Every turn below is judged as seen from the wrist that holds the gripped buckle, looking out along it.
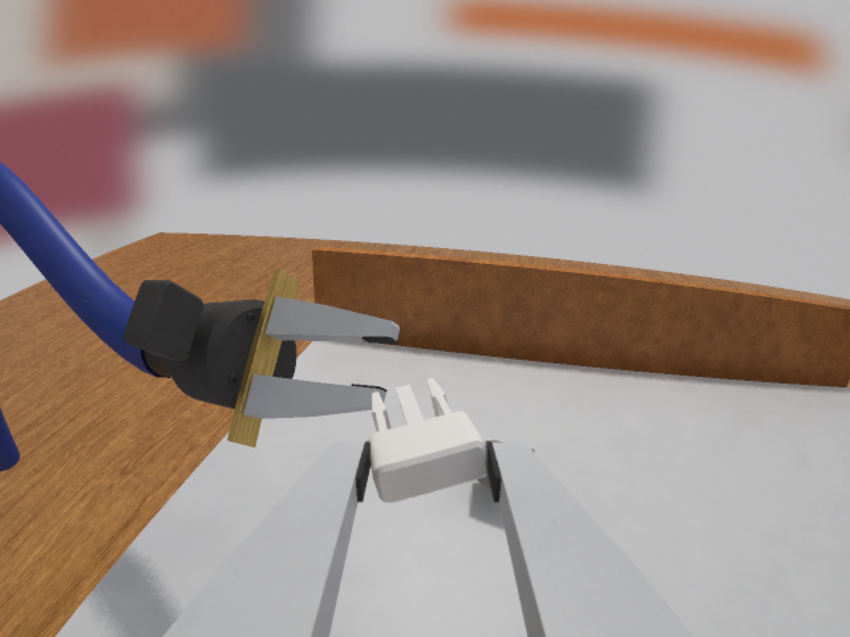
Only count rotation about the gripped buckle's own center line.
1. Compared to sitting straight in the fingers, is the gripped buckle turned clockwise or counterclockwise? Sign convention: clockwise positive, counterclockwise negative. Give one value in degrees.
-12

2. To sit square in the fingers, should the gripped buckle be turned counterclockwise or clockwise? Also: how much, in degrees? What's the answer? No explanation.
Clockwise, 12°
